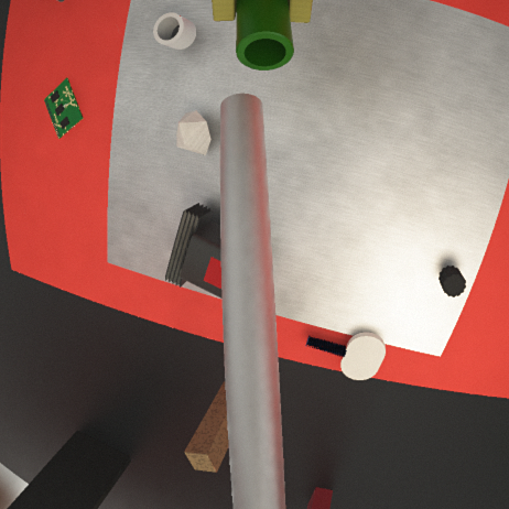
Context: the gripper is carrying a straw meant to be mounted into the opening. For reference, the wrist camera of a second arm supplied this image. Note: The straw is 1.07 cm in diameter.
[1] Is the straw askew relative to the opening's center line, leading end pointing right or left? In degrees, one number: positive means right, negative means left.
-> -1

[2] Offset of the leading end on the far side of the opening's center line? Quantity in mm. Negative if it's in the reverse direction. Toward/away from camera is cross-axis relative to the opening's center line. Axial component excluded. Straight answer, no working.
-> 2

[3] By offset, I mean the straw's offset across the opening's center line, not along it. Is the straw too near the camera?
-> No
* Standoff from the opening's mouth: 17 mm
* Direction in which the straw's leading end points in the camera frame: [-0.05, -0.96, 0.28]

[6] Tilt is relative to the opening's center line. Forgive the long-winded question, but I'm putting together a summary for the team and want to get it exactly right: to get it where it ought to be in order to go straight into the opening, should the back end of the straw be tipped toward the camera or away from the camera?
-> Away
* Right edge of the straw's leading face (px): (262,105)
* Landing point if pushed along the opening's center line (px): (241,59)
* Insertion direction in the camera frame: [-0.03, -0.97, 0.23]
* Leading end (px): (241,106)
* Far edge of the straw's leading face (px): (242,119)
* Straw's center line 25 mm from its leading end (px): (244,195)
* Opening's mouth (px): (265,53)
